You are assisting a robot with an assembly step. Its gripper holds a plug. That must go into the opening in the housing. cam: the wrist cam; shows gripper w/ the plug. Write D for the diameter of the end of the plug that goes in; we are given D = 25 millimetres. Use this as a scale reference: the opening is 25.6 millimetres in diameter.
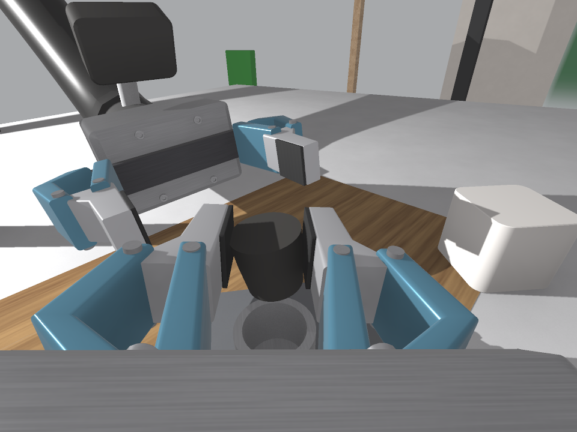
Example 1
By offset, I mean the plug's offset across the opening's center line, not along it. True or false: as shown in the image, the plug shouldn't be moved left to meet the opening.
False
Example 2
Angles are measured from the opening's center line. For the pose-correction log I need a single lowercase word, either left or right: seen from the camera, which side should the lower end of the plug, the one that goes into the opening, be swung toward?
left
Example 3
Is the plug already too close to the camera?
No
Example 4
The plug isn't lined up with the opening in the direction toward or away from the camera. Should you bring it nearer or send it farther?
Nearer
